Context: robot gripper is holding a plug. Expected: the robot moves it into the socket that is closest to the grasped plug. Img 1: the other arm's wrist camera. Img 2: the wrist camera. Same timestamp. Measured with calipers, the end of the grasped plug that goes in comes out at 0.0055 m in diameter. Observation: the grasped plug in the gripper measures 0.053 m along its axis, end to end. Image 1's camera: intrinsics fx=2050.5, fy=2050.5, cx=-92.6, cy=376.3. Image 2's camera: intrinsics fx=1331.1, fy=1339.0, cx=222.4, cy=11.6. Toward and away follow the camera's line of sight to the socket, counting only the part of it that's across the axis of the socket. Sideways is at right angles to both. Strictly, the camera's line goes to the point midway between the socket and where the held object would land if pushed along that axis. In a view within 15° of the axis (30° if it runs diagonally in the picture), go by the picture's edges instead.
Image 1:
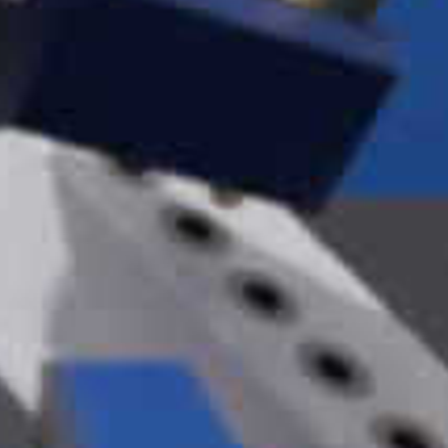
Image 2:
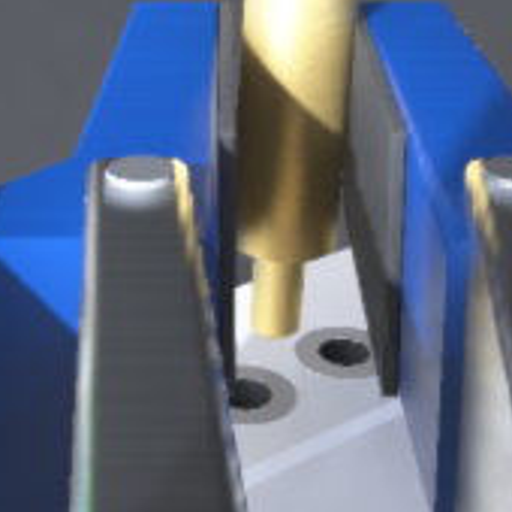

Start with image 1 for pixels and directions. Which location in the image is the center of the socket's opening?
[195, 228]
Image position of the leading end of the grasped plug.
[222, 200]
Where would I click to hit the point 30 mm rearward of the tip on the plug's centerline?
[317, 26]
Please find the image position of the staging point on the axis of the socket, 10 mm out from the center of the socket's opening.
[224, 174]
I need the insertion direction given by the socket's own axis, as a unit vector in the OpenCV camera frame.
[-0.32, 0.71, 0.62]
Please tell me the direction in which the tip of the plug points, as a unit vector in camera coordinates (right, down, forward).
[-0.31, 0.69, 0.65]
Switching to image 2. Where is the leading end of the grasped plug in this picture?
[274, 330]
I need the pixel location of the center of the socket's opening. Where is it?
[244, 394]
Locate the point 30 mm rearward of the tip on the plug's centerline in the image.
[296, 66]
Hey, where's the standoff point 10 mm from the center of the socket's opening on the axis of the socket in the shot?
[247, 311]
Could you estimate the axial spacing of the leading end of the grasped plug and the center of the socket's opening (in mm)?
8 mm
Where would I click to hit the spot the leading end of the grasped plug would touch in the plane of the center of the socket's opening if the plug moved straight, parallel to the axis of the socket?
[271, 392]
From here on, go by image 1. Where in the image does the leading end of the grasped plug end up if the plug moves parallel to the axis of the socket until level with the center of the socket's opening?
[200, 242]
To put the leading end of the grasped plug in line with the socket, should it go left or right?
Left
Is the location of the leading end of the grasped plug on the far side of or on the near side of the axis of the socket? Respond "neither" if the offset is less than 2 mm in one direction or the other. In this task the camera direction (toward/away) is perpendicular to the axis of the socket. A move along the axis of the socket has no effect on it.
Near side
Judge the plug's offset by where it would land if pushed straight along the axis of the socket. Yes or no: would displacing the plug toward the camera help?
No
